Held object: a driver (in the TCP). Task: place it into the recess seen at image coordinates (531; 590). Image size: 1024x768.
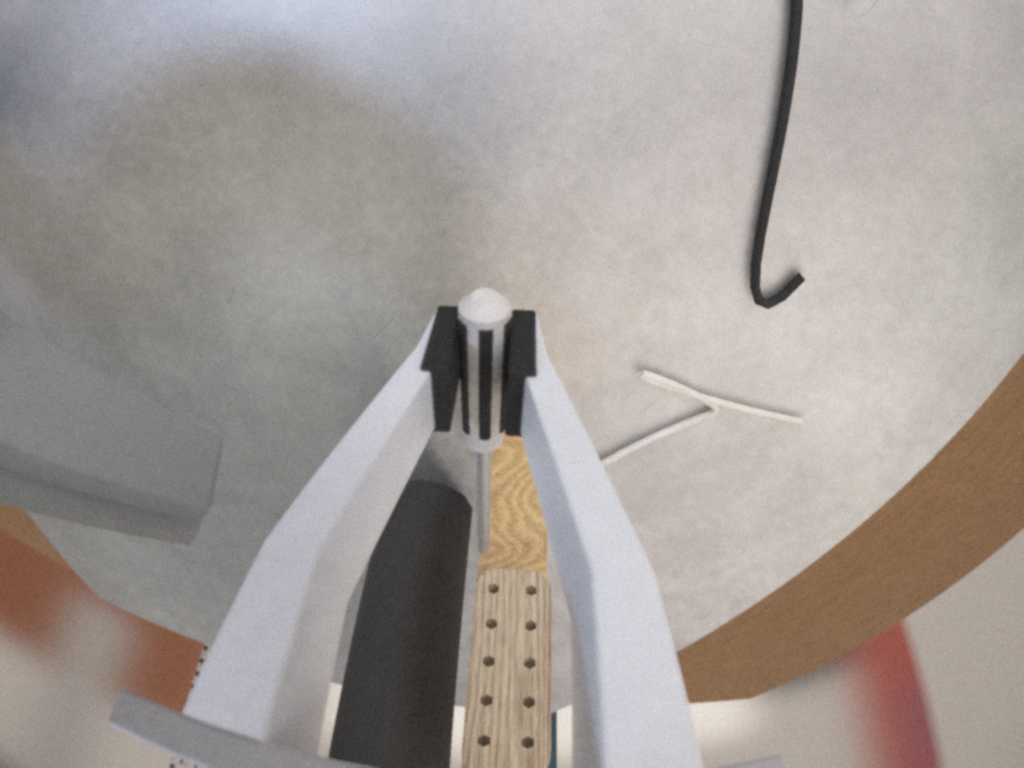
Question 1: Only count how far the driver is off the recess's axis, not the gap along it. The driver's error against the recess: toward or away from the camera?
Away

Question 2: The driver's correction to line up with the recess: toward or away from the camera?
Toward

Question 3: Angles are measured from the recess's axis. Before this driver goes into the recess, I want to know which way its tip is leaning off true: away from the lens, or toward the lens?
Away from the lens

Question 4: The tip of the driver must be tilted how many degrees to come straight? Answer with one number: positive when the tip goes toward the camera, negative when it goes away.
+6°

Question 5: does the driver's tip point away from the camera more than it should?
yes

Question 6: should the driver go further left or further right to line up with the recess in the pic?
further right

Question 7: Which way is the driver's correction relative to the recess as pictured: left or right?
Right

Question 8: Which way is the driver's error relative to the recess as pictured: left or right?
Left
